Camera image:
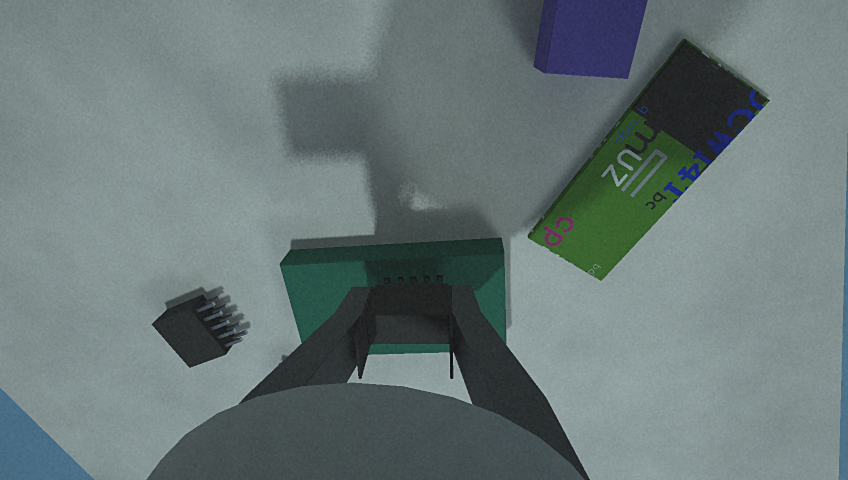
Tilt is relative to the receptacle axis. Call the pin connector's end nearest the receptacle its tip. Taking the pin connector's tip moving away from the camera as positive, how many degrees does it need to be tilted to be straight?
-5.9°

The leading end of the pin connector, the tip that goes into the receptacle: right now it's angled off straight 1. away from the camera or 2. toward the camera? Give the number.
1

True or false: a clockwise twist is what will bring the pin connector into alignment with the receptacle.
False

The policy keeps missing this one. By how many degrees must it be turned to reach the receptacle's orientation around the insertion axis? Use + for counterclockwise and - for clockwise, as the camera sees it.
3.6°
